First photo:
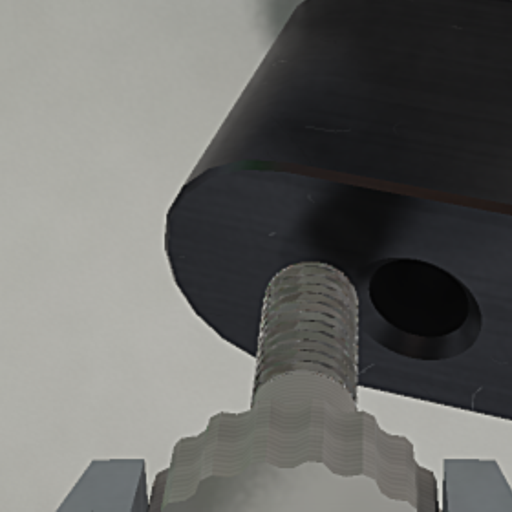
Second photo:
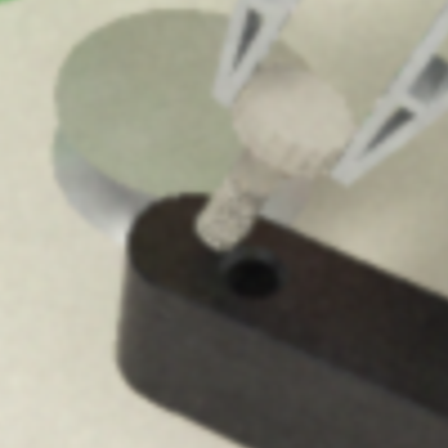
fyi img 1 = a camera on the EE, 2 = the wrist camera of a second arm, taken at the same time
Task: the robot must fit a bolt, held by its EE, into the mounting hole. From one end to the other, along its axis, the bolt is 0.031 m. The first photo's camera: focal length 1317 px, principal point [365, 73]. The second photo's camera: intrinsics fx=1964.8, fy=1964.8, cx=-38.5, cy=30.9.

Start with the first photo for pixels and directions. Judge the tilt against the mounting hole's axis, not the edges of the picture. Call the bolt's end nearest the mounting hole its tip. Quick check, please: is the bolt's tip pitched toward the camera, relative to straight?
No

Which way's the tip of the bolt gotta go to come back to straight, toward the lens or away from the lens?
Toward

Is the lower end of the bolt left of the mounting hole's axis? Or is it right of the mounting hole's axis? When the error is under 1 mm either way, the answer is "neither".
Left

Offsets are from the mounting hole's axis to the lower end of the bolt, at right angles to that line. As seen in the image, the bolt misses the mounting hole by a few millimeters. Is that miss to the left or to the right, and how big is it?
To the left, 8.3 mm

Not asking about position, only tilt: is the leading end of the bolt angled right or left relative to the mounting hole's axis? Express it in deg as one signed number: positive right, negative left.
-12

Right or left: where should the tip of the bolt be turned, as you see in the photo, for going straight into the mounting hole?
right
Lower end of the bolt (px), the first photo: [311, 300]
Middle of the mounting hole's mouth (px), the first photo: [414, 310]
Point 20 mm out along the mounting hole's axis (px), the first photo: [345, 499]
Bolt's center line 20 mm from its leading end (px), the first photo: [300, 461]
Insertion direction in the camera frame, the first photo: [0.28, -0.54, 0.79]
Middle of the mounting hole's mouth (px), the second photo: [254, 272]
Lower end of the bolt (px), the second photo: [217, 232]
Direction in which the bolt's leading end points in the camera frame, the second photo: [-0.34, 0.70, 0.63]
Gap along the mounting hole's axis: 3.3 mm
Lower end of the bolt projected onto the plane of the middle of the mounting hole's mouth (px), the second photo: [215, 245]
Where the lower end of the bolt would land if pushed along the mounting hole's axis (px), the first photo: [323, 274]
